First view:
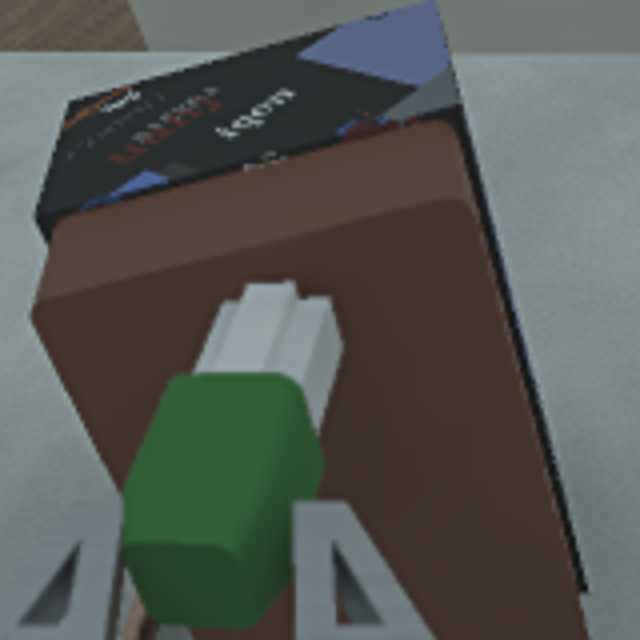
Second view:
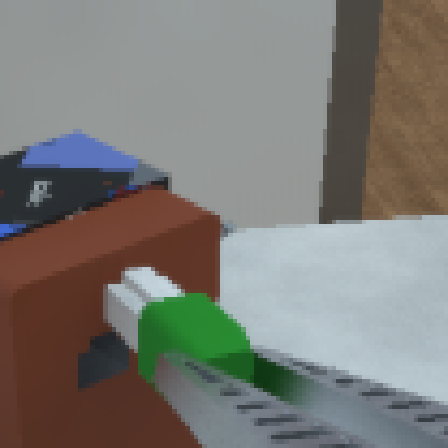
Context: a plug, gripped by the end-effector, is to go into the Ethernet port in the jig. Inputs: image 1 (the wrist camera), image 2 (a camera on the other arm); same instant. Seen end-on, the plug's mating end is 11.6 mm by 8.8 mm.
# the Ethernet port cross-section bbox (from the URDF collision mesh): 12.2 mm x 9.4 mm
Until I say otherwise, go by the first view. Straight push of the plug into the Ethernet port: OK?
No. Swing the plug's tail end 13° right and 4° towards the camera, pivoting on its leading end. Turn it 4° counterclockwise, as seen from its tail end. Shift the plug 2.3 mm left and 12.8 mm away from the camera. Then guide it straight in.
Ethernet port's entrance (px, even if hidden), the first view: (260, 407)
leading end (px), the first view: (283, 323)
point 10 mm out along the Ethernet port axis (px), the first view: (258, 470)
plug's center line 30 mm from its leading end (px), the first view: (205, 543)
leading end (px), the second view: (134, 297)
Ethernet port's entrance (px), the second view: (104, 362)
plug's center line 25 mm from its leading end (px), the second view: (197, 358)
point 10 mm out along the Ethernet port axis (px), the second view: (137, 383)
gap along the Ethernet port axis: 1.4 mm
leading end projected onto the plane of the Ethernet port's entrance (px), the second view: (129, 294)
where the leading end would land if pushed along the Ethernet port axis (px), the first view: (283, 315)
